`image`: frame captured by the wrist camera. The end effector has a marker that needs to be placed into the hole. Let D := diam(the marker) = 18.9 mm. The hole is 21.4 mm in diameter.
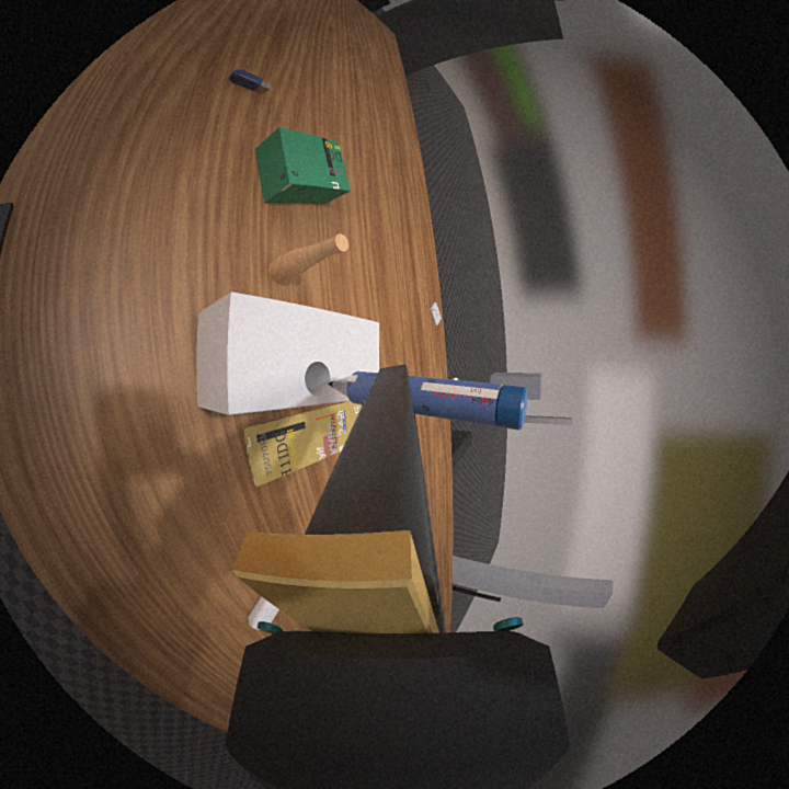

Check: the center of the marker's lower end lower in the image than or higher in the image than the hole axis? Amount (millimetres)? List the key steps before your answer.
Leading end at (329, 383), hole at (318, 378)
Gap along the axis ≈ 2.7 mm
Pushed straight in, it lands at (326, 383)
Its miss has a component of 5.0 px toward the bottom of the picture
Scale that way ≈ 1.6 px/mm
Offset = 5.0 / 1.6 = 3.1 mm
Final answer: 3.1 mm lower

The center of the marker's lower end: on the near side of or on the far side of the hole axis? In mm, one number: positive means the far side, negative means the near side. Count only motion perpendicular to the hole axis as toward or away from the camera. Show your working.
Leading end at (329, 383), hole at (318, 378)
Gap along the axis ≈ 2.7 mm
Pushed straight in, it lands at (326, 383)
Its miss has a component of 8.3 px to the far side
Scale that way ≈ 1.17 px/mm
Offset = 8.3 / 1.17 = 7.1 mm
Final answer: 7.1

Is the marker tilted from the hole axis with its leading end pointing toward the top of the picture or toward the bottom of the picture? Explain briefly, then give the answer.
Leading end at (329, 383)
50 mm back along its center line: (396, 392)
If it were straight, that would be at (396, 385)
The difference has a component of 7.5 px toward the bottom of the picture
At about 1.92 px/mm, that's 7.5 / 1.92 = 3.9 mm
Its tail end leans asin(3.9 / 50) = 4° that way, so its leading end points toward the top of the picture
Final answer: up

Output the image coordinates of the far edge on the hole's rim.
(330, 378)

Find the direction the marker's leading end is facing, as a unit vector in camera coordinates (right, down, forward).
[-0.85, -0.11, 0.52]

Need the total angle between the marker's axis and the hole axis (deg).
5
